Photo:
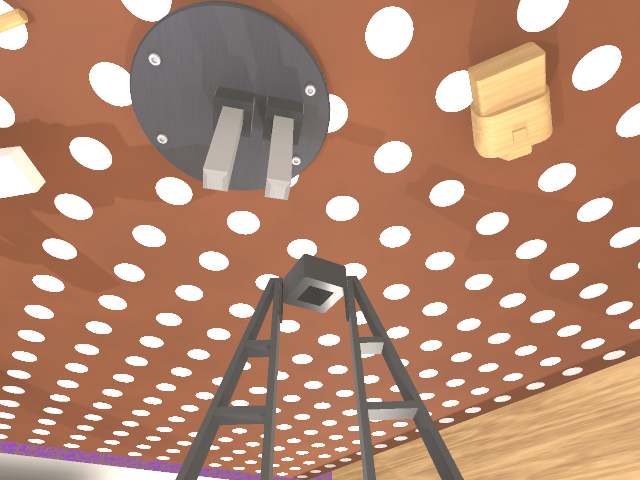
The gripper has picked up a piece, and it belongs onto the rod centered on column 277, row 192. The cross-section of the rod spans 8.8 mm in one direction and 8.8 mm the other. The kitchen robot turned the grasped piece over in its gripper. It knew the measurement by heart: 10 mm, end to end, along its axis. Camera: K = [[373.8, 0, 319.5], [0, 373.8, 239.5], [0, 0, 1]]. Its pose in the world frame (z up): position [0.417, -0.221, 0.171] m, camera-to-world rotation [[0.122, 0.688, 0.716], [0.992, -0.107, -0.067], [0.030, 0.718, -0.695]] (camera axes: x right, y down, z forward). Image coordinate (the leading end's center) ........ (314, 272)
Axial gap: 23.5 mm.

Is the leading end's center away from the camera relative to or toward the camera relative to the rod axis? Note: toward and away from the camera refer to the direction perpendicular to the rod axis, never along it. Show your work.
Leading end at (314, 272), rod at (277, 192)
Gap along the axis ≈ 23.5 mm
Pushed straight on, it lands at (312, 227)
Its miss has a component of 33.7 px away from the camera
Scale that way ≈ 1.95 px/mm
Offset = 33.7 / 1.95 = 17.3 mm
Answer: Away
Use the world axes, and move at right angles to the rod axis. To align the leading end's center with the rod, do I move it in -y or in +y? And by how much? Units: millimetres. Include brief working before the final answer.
Move right ≈ -13.9 mm, along [0.18, 0.98, 0.00]
Move away from the camera ≈ -17.3 mm, along [0.98, -0.18, 0.00]
y: -13.9 × 0.98 + -17.3 × -0.18 = -10.5 mm
Answer: -y, 10.5 mm
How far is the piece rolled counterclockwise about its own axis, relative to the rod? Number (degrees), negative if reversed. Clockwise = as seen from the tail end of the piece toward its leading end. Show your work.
Across its leading end, its midline runs from (292, 266) to (334, 278)
Matched to the rod, that would run from (290, 270) to (336, 274)
So it's rolled about 18° clockwise
Answer: -18
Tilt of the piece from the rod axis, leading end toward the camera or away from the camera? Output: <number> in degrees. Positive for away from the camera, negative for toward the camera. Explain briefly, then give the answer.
Leading end at (314, 272)
10 mm back along its center line: (315, 296)
If it were straight, that would be at (314, 295)
The difference has a component of 0.6 px away from the camera
At about 1.73 px/mm, that's 0.6 / 1.73 = 0.3 mm
Its tail end leans asin(0.3 / 10) = 2° that way, so its leading end points toward the camera
Answer: -2
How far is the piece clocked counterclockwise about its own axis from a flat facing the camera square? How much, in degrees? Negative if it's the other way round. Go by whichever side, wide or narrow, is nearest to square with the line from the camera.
-31
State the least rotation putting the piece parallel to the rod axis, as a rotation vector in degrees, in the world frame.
[1, -2, 0]
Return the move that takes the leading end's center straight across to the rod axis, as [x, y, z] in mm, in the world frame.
[-19.6, -10.5, 0.0]
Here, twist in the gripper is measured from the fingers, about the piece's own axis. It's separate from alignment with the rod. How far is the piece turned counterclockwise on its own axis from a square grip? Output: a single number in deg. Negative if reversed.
-30
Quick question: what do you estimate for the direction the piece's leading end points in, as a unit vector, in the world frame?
[-0.04, -0.01, -1.00]
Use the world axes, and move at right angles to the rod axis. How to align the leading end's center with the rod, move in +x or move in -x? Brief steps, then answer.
Move right ≈ -13.9 mm, along [0.18, 0.98, 0.00]
Move away from the camera ≈ -17.3 mm, along [0.98, -0.18, 0.00]
x: -13.9 × 0.18 + -17.3 × 0.98 = -19.5 mm
Answer: -x
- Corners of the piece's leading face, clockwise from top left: (304, 252), (346, 266), (322, 290), (282, 279)
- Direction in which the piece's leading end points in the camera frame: [-0.05, -0.74, 0.67]
